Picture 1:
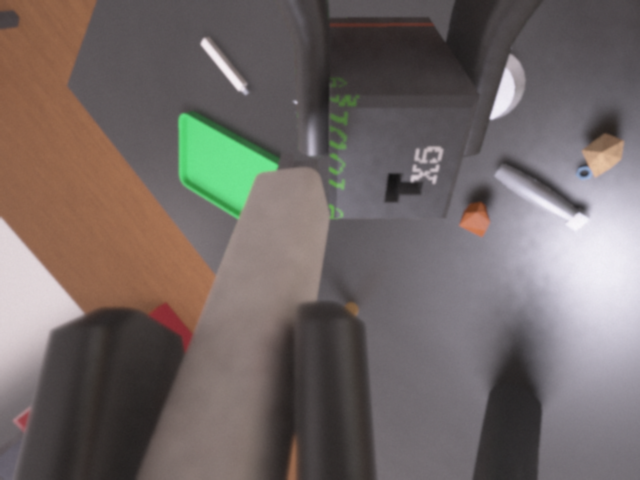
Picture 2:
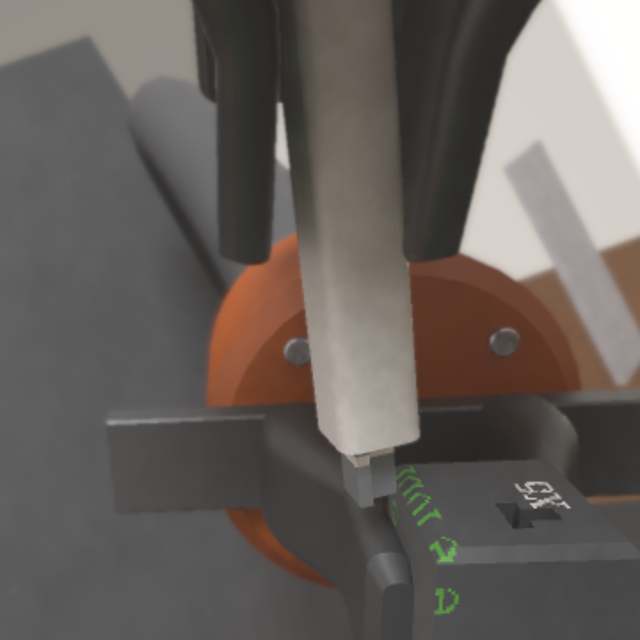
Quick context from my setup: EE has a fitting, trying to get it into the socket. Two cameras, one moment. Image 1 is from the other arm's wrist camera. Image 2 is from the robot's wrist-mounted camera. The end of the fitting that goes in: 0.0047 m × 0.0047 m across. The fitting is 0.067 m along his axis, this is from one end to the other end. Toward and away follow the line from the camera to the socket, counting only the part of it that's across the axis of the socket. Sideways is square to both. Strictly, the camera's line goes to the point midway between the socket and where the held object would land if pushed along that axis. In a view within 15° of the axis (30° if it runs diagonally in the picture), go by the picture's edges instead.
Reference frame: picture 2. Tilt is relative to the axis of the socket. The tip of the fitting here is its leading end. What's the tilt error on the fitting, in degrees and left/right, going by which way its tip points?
6° right

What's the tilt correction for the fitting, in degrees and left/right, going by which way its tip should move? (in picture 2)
6° left

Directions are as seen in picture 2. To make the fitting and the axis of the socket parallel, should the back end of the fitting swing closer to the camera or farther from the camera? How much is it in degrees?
farther, 3°

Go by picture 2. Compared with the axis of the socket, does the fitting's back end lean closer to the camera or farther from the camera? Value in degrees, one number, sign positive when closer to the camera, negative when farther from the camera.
3

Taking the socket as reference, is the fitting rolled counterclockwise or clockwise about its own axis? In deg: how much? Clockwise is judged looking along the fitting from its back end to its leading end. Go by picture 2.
counterclockwise, 12°
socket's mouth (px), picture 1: (404, 188)
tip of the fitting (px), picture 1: (302, 165)
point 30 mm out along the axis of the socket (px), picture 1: (449, 375)
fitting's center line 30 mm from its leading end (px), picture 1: (251, 357)
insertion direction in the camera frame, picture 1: [0.01, -0.69, 0.72]
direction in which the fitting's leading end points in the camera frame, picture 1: [0.12, -0.70, 0.70]
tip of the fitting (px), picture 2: (373, 494)
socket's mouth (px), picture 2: (530, 513)
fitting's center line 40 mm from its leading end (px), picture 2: (337, 101)
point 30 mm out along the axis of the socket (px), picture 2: (567, 212)
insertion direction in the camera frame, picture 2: [0.06, 0.93, 0.35]
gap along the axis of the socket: 0.5 mm
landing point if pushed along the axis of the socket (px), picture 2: (372, 498)
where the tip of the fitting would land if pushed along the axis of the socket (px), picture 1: (302, 163)

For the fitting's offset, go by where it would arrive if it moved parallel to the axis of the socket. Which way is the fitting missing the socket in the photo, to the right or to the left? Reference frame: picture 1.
It's missing it to the left.
